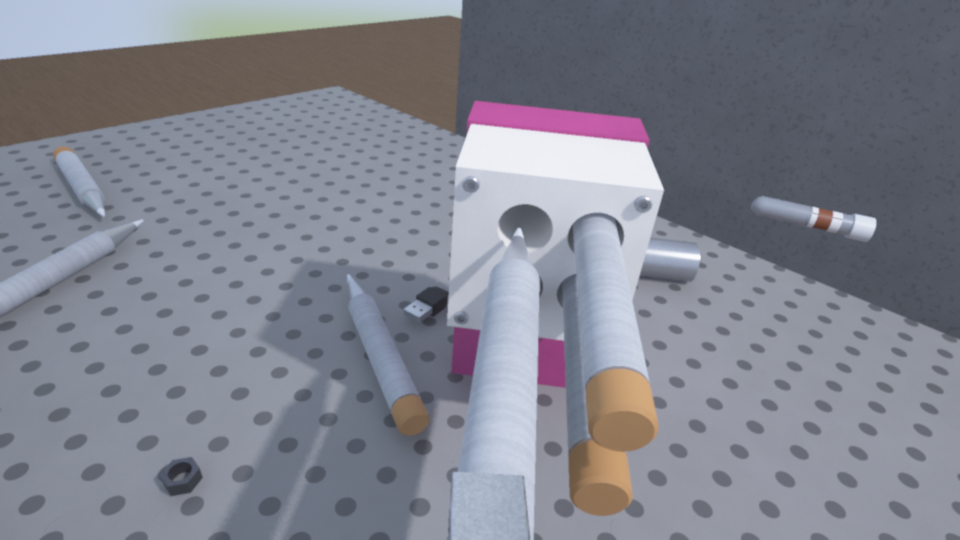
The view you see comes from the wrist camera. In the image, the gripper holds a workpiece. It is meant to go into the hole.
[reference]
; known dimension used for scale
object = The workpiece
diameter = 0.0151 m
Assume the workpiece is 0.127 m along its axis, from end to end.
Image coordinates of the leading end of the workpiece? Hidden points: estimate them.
x=518, y=230
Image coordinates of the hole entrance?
x=525, y=229
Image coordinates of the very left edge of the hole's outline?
x=497, y=226
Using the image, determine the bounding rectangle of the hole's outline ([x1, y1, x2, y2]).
[497, 204, 553, 252]
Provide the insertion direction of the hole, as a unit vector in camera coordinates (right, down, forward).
[0.10, -0.54, 0.83]
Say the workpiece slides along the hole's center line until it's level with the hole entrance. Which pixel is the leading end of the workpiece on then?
x=518, y=228
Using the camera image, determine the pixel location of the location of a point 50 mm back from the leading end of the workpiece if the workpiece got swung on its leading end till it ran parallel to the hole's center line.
x=510, y=319
